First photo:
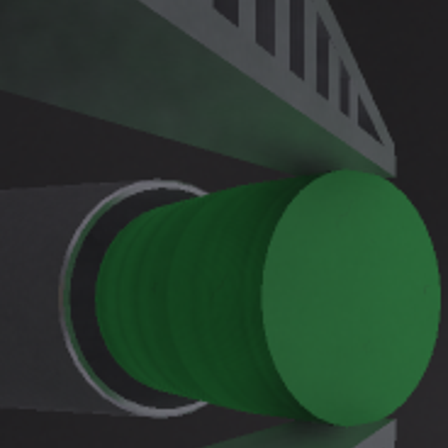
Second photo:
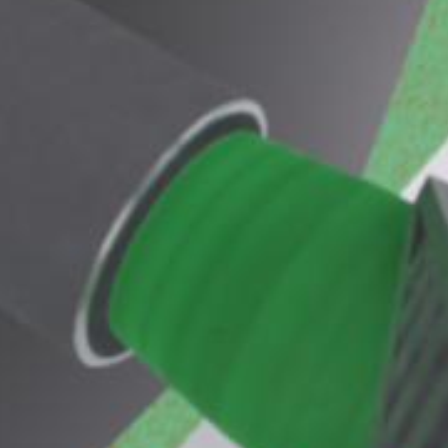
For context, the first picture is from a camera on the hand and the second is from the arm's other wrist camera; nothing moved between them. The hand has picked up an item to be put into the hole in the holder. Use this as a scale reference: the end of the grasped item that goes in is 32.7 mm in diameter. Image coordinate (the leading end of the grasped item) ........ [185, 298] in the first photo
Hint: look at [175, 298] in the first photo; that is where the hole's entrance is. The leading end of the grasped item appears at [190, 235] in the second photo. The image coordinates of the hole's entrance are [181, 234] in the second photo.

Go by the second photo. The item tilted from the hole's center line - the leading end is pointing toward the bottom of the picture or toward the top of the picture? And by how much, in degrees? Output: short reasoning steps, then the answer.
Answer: Leading end at [190, 235]
20 mm back along its center line: [331, 324]
If it were straight, that would be at [333, 322]
The difference has a component of 2.8 px toward the bottom of the picture
At about 8.97 px/mm, that's 2.8 / 8.97 = 0.3 mm
Its rear end leans asin(0.3 / 20) = 1° that way, so its leading end points toward the top of the picture
So: 1° up

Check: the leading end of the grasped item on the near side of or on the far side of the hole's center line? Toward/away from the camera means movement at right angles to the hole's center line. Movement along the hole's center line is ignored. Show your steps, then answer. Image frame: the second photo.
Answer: The second photo: leading end at [190, 235], hole at [181, 234]
The first photo: leading end at [185, 298], hole at [175, 298]
Let g be the gap along the axis, d the offset away from the second photo's camera, and s the offset downward in the second photo
s ≈ -0.5 mm
In the second photo it looks 1.0 mm out along the axis: 0.94 g + 0.33 d = 1.0
In the first photo it looks 0.1 mm across the axis (down is positive): 0.49 d + 0.87 s = 0.1
Solving: g = 0.7 mm, d = 1.1 mm
So: Far side

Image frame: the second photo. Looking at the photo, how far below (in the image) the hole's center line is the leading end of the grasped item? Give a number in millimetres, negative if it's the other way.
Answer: -0.5

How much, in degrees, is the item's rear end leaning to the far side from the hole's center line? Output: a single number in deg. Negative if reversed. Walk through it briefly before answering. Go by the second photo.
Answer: Leading end at [190, 235]
20 mm back along its center line: [331, 324]
If it were straight, that would be at [333, 322]
The difference has a component of 1.1 px to the near side
At about 1.59 px/mm, that's 1.1 / 1.59 = 0.7 mm
Its rear end leans asin(0.7 / 20) = 2° that way, so its leading end points to the far side
So: -2

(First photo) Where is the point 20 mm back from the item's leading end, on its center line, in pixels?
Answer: [286, 298]

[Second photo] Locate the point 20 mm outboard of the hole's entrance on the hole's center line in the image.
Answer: [324, 322]

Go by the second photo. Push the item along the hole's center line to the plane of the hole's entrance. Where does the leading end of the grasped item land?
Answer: [186, 232]

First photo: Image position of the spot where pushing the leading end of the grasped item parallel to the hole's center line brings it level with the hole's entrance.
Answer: [182, 298]

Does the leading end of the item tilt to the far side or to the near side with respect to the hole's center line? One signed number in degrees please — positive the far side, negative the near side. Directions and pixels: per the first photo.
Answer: +2

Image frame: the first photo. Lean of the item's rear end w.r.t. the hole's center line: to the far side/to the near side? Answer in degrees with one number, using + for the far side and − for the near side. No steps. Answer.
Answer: -2
